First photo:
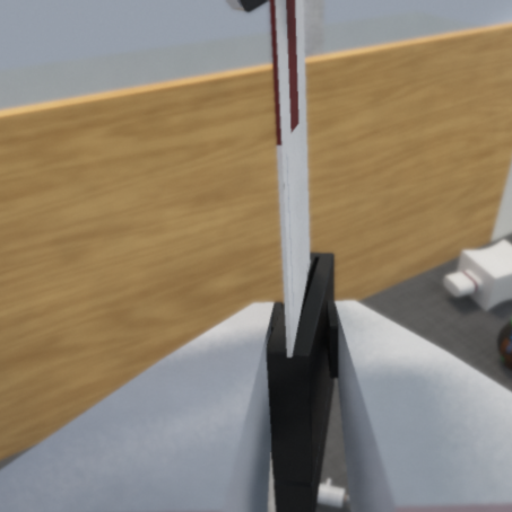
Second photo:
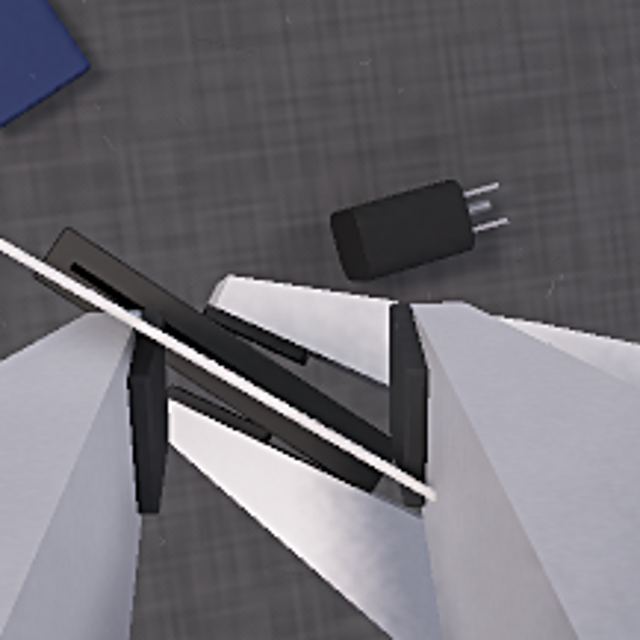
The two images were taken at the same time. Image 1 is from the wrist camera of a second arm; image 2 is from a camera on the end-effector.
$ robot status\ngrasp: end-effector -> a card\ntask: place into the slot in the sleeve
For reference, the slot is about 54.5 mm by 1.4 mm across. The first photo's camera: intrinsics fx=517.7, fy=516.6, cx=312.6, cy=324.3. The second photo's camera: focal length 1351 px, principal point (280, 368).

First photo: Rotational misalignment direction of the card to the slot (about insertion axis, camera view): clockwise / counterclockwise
counterclockwise
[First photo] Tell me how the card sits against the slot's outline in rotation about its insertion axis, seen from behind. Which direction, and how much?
Counterclockwise, 3 degrees
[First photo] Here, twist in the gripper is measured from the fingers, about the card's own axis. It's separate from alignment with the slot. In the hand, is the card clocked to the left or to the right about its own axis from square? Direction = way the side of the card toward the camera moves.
Left
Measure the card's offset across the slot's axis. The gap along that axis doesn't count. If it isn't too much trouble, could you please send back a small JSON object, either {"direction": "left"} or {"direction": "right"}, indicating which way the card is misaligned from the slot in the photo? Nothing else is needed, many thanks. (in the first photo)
{"direction": "left"}
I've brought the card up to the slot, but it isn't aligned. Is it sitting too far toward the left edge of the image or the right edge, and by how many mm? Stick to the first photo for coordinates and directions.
The left edge, 1.4 mm
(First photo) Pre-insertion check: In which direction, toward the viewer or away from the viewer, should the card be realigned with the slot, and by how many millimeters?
Away from the viewer, 6.4 mm
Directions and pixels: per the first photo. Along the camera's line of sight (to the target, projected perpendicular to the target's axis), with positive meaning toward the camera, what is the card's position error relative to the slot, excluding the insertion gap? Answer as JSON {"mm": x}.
{"mm": 6.4}
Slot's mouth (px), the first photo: (305, 292)
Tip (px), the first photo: (300, 302)
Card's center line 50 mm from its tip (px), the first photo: (293, 80)
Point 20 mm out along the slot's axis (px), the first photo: (303, 216)
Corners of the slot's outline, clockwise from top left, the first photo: (314, 257), (319, 257), (293, 341), (286, 341)
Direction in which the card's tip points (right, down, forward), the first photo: [0.02, 0.89, 0.46]
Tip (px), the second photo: (250, 386)
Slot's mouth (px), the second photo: (217, 360)
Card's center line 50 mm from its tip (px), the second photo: (242, 382)
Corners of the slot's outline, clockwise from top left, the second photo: (78, 264), (361, 449), (356, 457), (73, 272)
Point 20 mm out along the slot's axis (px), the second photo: (210, 357)
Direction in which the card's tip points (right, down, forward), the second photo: [0.00, 0.02, 1.00]
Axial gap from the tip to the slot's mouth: 0.1 mm
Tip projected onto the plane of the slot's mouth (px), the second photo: (250, 386)
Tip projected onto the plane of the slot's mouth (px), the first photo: (300, 302)
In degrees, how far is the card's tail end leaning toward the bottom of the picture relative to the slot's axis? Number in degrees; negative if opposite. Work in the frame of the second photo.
0
